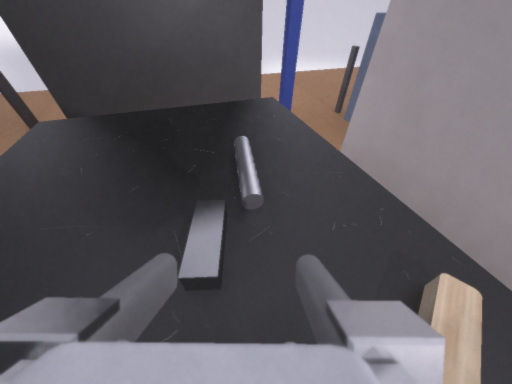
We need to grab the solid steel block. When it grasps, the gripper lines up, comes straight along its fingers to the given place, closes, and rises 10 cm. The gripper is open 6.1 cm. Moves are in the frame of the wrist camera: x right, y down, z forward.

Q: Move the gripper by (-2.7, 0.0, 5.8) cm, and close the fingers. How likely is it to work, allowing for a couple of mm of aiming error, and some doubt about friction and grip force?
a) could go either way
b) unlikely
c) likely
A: a

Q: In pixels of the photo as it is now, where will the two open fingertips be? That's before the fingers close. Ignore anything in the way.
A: (172, 244) and (247, 244)

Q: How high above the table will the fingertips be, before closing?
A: 2.4 cm

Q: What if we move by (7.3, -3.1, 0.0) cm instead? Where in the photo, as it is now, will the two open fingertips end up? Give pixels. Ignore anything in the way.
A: (319, 214) and (437, 215)
